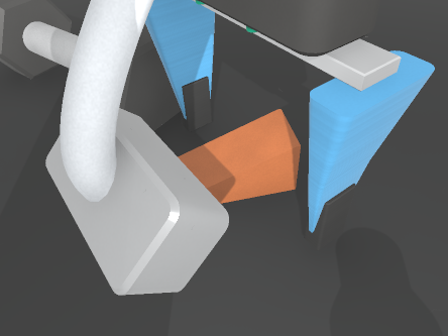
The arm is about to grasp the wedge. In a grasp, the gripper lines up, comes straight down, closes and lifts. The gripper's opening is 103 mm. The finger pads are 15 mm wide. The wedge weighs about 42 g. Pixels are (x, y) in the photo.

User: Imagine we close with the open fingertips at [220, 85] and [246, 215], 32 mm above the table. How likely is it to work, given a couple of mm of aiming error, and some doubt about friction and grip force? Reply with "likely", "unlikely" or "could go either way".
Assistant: unlikely
